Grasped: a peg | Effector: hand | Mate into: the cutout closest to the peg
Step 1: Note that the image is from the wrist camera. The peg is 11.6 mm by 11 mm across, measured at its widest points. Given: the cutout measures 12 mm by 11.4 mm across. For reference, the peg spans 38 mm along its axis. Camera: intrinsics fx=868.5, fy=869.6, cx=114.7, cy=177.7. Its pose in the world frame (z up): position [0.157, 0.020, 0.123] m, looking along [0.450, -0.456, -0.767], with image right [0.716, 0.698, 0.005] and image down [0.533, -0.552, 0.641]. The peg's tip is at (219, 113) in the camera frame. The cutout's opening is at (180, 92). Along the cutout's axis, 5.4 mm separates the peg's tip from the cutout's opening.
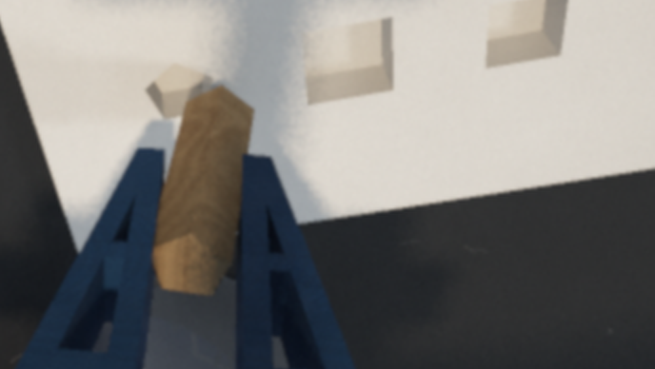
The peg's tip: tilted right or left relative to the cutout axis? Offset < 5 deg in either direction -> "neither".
Right

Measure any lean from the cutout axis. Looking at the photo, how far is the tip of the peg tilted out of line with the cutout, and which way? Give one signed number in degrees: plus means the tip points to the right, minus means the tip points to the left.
12°

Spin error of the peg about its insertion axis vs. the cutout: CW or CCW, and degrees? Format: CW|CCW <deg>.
CW 11

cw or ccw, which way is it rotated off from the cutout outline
cw

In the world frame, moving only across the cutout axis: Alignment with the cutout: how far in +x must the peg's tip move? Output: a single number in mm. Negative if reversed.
-5

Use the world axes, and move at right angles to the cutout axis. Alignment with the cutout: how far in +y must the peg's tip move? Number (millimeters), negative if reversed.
-4

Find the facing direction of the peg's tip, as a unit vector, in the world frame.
[0.16, 0.14, -0.98]

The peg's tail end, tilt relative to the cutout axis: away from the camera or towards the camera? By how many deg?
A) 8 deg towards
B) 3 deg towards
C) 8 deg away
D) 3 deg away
B

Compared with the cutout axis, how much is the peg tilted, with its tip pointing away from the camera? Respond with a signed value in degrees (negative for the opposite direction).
3

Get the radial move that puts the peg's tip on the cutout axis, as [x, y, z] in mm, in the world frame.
[-5.0, -4.1, 0.0]

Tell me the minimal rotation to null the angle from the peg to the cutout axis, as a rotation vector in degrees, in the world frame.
[-8, 9, 0]

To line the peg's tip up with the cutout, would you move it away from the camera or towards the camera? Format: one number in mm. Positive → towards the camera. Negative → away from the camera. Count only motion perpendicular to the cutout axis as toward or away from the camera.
2

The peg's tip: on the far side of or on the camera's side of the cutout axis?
Far side
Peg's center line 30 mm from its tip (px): (195, 230)
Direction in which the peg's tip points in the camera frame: [0.21, -0.61, 0.76]
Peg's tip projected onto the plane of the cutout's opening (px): (216, 95)
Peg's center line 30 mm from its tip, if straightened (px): (240, 235)
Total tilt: 12 deg
